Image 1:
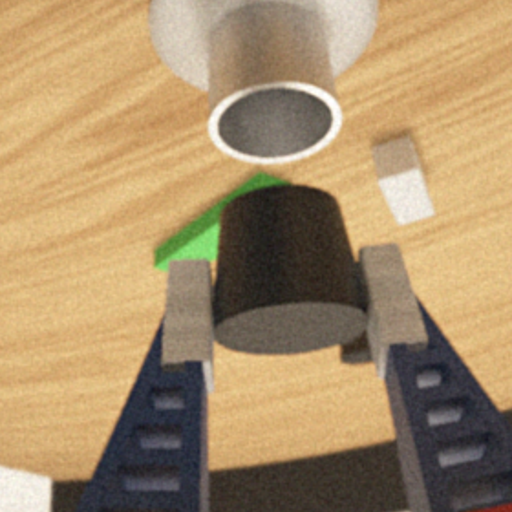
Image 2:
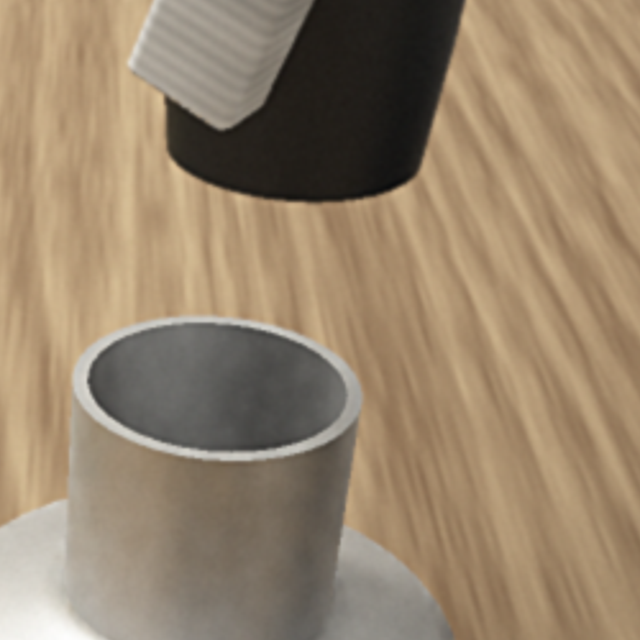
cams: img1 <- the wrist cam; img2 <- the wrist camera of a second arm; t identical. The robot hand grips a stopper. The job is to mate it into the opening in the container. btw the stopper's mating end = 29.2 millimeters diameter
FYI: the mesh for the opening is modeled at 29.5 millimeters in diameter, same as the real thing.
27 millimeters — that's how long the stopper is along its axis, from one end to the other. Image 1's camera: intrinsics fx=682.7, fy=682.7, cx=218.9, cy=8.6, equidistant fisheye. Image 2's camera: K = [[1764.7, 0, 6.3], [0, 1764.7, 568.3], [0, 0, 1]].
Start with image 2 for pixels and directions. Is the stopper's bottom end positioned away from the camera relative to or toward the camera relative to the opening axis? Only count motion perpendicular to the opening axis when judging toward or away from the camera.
toward
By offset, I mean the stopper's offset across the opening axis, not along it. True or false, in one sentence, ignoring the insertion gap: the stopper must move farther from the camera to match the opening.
True, it must move farther from the camera.
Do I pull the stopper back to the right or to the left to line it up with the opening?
left
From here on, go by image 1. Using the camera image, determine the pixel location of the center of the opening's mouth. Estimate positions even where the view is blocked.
(275, 125)
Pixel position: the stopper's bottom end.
(280, 215)
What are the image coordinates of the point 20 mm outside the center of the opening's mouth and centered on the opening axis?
(282, 193)
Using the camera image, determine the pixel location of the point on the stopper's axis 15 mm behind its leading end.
(286, 278)
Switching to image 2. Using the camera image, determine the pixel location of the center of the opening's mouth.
(216, 383)
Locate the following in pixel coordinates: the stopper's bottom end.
(293, 150)
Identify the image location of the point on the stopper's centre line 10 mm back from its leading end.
(304, 55)
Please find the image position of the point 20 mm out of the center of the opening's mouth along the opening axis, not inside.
(232, 220)
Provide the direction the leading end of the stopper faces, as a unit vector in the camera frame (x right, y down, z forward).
[-0.02, 0.81, 0.58]
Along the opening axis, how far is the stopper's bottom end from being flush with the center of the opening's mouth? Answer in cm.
2.88 cm
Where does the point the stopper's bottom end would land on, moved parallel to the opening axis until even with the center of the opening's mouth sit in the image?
(264, 392)
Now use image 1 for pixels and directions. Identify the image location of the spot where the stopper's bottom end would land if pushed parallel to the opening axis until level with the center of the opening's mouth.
(270, 112)
